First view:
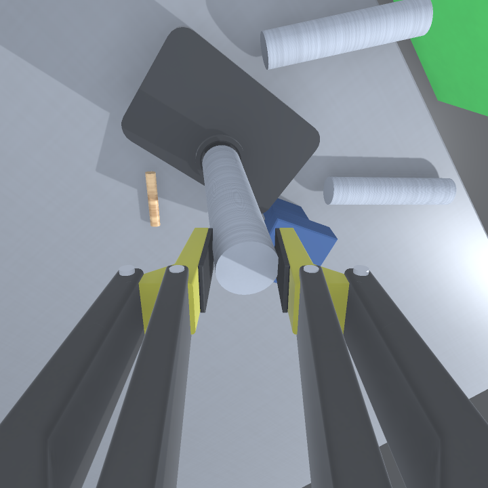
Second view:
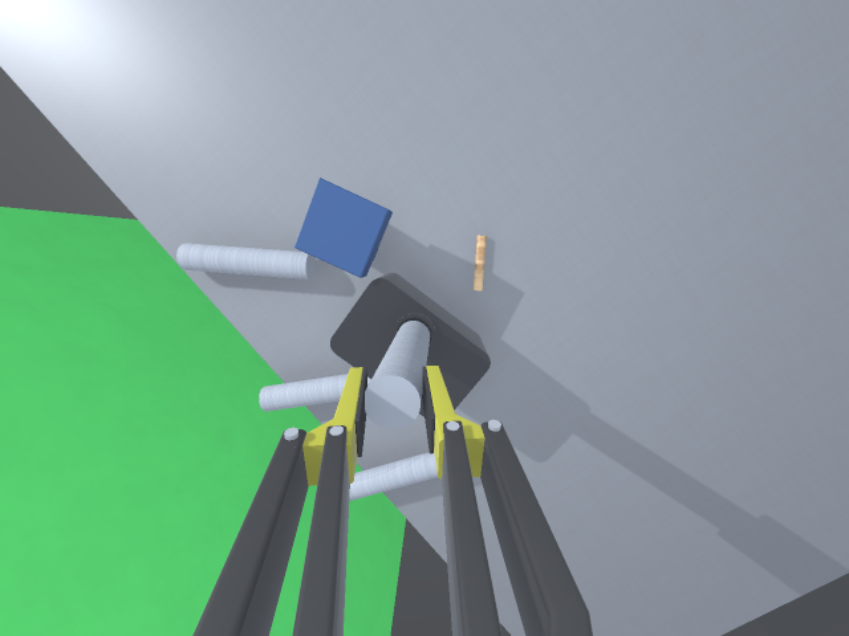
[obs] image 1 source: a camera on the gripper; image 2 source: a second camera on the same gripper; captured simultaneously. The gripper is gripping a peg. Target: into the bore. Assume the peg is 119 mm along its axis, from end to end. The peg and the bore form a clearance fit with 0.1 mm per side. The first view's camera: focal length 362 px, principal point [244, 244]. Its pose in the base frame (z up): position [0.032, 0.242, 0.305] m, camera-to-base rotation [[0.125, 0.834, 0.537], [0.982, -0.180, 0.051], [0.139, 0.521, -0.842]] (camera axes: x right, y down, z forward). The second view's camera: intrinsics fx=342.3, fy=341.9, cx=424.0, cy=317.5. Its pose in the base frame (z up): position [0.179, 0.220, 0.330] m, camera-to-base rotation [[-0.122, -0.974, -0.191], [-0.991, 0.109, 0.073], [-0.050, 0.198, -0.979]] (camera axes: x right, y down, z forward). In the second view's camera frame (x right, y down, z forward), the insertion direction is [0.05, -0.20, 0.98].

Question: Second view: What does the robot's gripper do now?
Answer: It's lined up and straight, so push it straight in.
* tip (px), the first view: [221, 164]
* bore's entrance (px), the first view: [220, 161]
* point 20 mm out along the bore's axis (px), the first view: [223, 171]
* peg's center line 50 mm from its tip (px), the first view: [229, 195]
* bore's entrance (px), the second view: [414, 334]
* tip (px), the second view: [413, 336]
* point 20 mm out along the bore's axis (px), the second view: [412, 341]
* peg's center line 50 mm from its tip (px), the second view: [407, 355]
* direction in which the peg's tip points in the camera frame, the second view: [0.05, -0.19, 0.98]
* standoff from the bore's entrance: 6 mm
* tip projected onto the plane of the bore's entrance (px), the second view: [414, 334]
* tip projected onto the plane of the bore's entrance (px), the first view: [220, 161]
